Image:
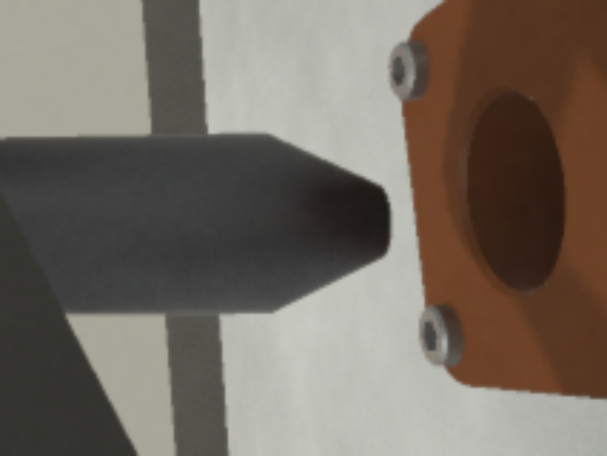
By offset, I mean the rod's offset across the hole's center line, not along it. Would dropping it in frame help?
No
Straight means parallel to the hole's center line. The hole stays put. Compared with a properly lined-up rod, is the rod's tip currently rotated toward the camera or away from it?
The tip is rotated 2° toward the camera.
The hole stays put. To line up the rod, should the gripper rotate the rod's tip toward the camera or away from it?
Rotate the tip 2° away from the camera.
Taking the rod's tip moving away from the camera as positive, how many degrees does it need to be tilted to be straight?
2°
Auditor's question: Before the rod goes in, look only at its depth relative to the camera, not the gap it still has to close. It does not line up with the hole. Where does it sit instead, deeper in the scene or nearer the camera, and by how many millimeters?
Deeper in the scene, 6.9 mm
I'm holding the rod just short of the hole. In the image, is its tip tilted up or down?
Down
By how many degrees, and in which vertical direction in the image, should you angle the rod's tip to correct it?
2° up
